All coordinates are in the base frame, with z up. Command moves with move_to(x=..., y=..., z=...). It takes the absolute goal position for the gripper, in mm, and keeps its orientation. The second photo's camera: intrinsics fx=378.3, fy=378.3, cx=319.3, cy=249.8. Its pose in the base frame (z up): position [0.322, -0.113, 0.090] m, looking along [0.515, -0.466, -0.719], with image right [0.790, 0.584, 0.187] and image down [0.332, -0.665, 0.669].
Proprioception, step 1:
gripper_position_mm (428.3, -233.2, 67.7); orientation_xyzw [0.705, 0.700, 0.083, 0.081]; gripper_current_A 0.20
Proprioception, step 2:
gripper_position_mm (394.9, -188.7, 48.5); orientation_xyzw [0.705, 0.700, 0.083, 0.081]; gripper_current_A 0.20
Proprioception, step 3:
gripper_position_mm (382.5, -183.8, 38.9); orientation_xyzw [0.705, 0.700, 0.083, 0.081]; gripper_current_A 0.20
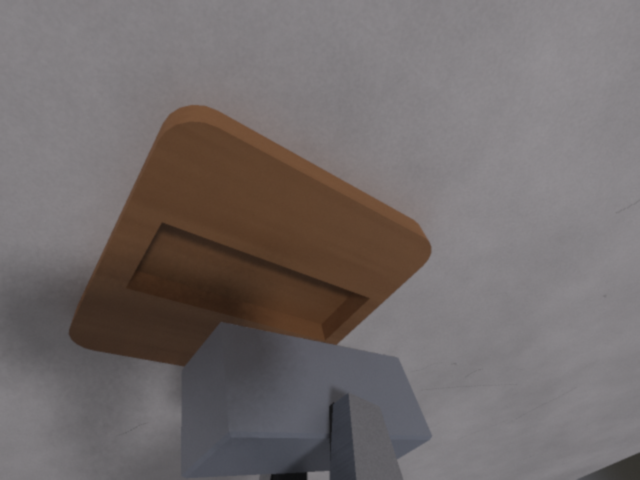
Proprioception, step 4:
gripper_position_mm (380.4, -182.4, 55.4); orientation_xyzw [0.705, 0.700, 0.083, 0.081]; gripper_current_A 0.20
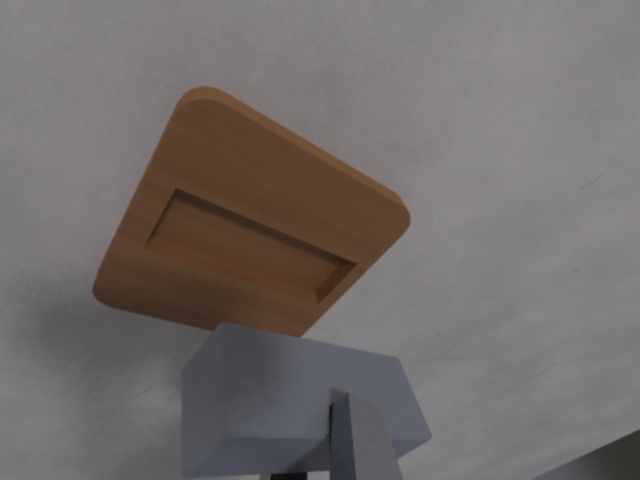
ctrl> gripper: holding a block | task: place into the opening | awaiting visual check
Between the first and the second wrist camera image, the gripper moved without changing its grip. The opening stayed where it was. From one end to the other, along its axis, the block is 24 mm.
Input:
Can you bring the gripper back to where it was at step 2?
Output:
move_to(x=394.9, y=-188.7, z=48.5)
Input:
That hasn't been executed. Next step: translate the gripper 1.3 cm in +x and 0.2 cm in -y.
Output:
move_to(x=393.4, y=-184.4, z=55.4)
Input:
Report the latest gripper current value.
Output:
0.20 A
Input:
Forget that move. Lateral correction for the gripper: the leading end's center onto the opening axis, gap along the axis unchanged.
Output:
move_to(x=367.3, y=-177.6, z=55.4)
